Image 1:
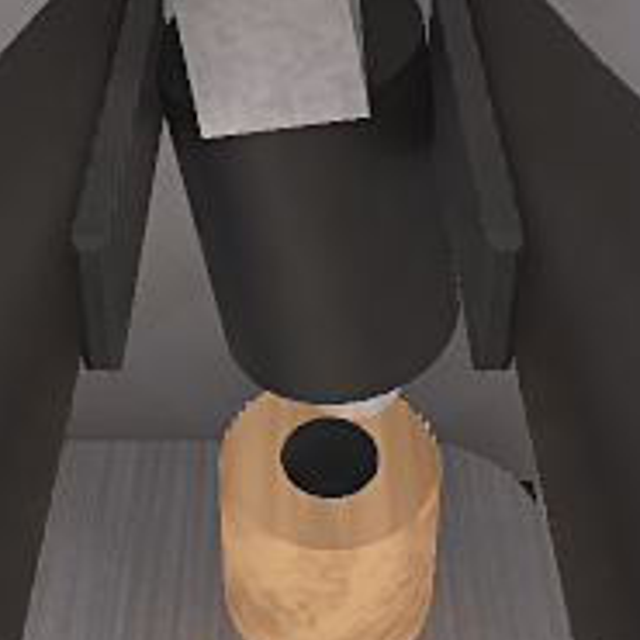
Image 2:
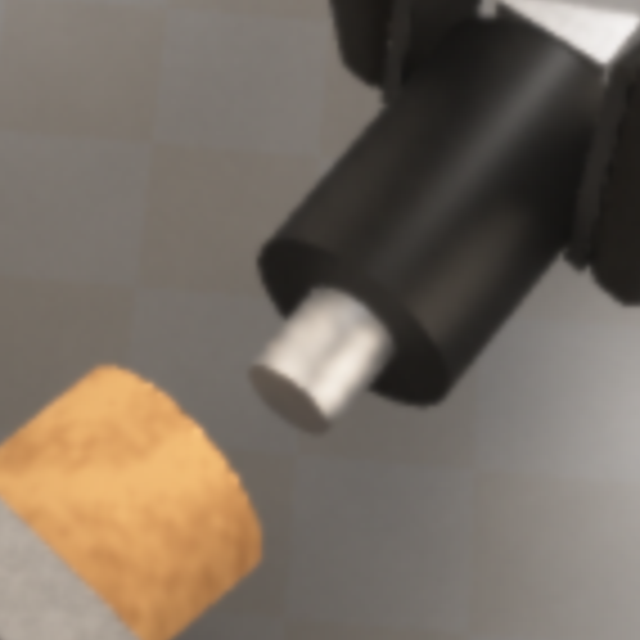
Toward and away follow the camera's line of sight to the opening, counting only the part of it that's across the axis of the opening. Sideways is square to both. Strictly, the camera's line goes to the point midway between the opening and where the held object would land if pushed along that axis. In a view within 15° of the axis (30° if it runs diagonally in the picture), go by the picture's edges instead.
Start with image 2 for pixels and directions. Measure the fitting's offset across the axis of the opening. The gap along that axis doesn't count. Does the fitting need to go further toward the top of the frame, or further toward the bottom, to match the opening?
Further toward the top
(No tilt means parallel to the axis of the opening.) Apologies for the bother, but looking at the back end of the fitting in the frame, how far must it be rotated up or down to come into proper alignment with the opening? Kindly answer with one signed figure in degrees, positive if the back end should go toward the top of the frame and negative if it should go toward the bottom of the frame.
-9°
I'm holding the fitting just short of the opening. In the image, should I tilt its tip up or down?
Up
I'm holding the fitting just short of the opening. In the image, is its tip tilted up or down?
Down
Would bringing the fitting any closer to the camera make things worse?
Yes
